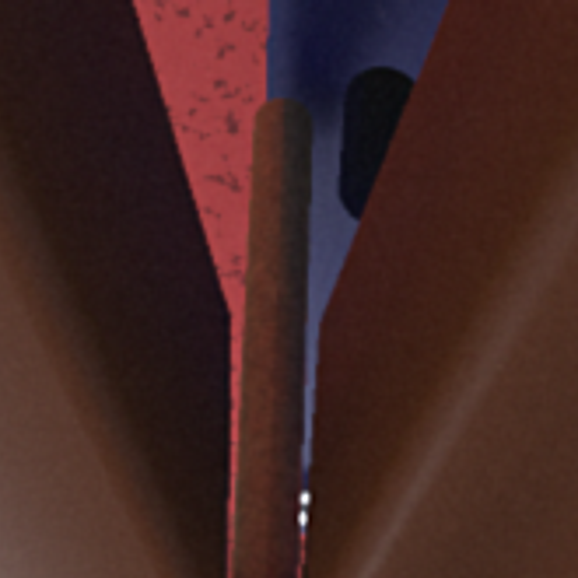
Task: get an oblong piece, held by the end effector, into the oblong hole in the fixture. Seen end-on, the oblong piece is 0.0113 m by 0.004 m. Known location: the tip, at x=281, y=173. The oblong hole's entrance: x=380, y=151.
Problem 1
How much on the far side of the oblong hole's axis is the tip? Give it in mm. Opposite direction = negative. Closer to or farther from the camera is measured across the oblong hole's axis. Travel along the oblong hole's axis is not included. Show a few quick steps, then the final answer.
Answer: Tip at x=281, y=173, oblong hole at x=380, y=151
Gap along the axis ≈ 3.3 mm
Pushed straight in, it lands at x=290, y=138
Its miss has a component of 16.0 px further from the camera
Scale that way ≈ 12.22 px/mm
Offset = 16.0 / 12.22 = 1.3 mm
=> 1.3

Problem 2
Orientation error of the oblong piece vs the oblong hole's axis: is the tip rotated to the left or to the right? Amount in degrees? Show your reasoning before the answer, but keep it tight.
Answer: Tip at x=281, y=173
30 mm back along its center line: x=267, y=517
If it were straight, that would be at x=186, y=527
The difference has a component of 76.6 px to the right
At about 16.29 px/mm, that's 76.6 / 16.29 = 4.7 mm
Its rear end leans asin(4.7 / 30) = 9° that way, so its tip points to the left
=> 9 degrees left

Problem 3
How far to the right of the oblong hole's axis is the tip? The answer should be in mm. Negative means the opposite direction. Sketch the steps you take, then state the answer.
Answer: Tip at x=281, y=173, oblong hole at x=380, y=151
Gap along the axis ≈ 3.3 mm
Pushed straight in, it lands at x=290, y=138
Its miss has a component of 90.5 px to the left
Scale that way ≈ 14.58 px/mm
Offset = 90.5 / 14.58 = 6.2 mm
=> -6.2

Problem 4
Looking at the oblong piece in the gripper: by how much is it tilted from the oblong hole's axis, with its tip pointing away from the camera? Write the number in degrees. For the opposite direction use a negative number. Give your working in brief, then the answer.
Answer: If it were straight, the oblong piece would be seen about 43° from end-on
It's seen about 39° from end-on
Its rear end leans 43 - 39 = 4° nearer to the camera, so its tip points further from the camera
=> 4
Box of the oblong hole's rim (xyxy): [338, 66, 425, 227]
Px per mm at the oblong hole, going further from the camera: 12.3
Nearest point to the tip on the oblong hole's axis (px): x=372, y=185
